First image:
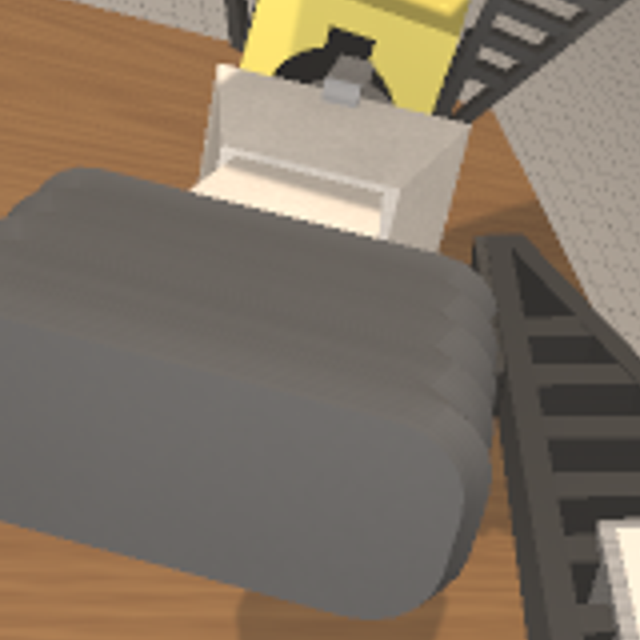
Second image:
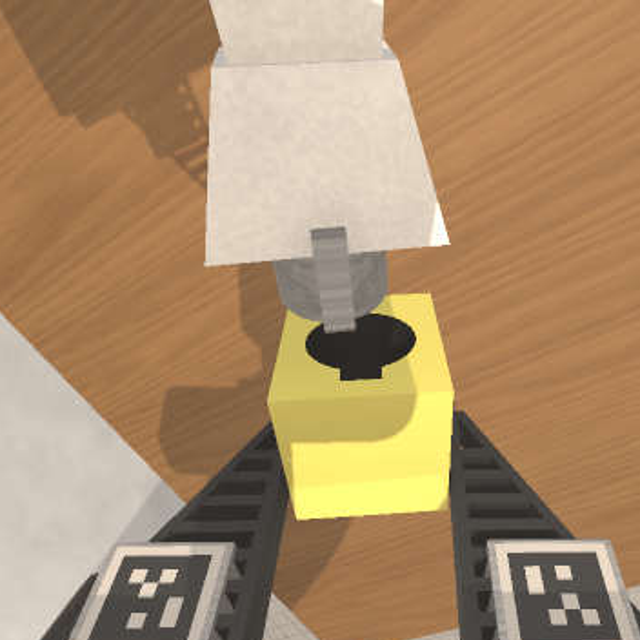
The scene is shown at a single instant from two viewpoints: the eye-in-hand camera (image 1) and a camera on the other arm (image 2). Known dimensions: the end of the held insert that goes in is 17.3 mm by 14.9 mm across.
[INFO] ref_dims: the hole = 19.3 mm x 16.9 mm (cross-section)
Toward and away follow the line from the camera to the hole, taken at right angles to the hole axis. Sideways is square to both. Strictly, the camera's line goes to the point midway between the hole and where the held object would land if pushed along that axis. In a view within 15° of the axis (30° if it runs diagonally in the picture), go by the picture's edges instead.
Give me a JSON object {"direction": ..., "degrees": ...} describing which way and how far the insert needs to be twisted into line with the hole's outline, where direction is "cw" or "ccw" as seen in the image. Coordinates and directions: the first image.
{"direction": "cw", "degrees": 6}

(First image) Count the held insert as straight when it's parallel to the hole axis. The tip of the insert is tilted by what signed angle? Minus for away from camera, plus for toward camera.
-6°
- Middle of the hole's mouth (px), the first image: [328, 112]
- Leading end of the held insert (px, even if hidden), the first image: [341, 138]
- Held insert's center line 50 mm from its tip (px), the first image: [248, 310]
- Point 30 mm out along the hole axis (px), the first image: [274, 213]
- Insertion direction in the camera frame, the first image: [0.19, -0.47, 0.86]
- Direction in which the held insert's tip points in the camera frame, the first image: [0.16, -0.38, 0.91]
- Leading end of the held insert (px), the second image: [334, 293]
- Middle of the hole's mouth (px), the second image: [360, 339]
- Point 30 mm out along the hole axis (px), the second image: [340, 107]
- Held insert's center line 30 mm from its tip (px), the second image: [300, 18]
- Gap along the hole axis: 8.1 mm
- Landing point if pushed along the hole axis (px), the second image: [340, 343]
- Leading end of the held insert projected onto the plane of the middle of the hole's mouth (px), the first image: [352, 114]
